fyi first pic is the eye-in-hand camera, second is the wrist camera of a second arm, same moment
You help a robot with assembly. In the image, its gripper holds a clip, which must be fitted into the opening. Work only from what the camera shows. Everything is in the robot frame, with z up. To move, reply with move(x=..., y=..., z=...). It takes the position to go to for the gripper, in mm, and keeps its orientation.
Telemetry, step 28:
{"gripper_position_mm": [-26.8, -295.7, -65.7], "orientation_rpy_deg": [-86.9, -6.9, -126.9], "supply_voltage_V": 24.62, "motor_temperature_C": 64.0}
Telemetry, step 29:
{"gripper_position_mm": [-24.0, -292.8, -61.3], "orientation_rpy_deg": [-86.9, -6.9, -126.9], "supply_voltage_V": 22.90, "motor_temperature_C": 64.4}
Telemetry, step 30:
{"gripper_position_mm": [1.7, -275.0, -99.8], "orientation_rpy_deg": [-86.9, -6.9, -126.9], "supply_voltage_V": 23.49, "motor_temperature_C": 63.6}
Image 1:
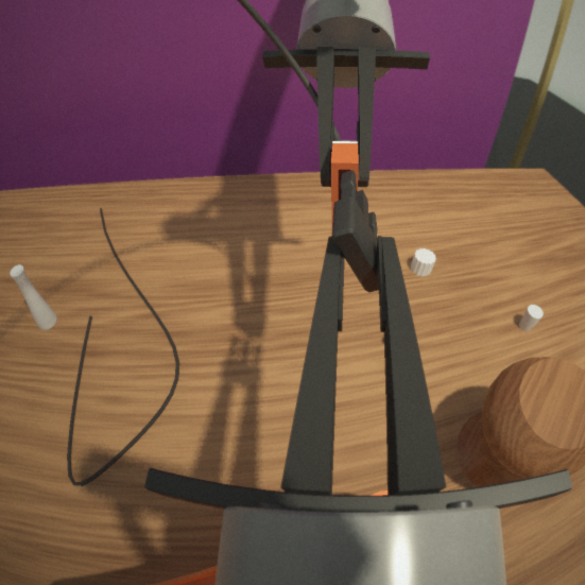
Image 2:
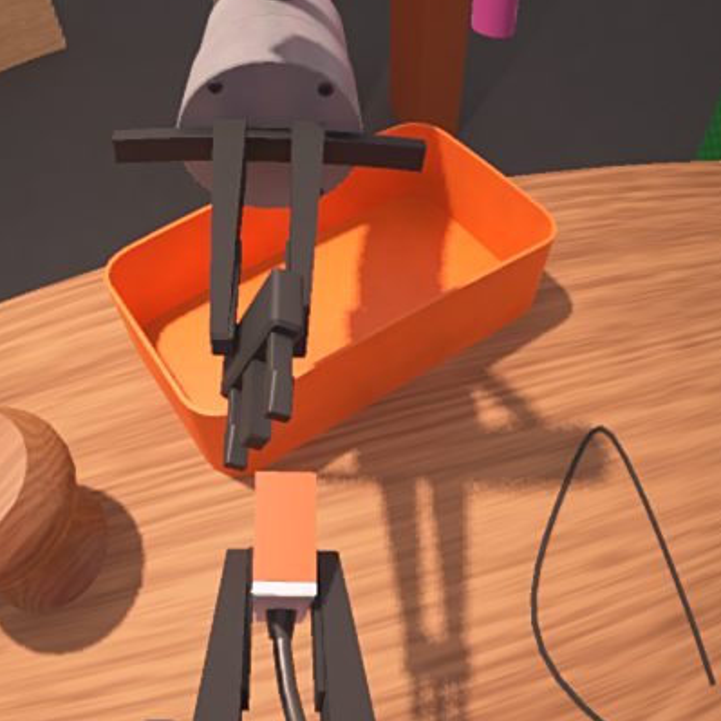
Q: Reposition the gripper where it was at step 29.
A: move(x=-24.0, y=-292.8, z=-61.3)
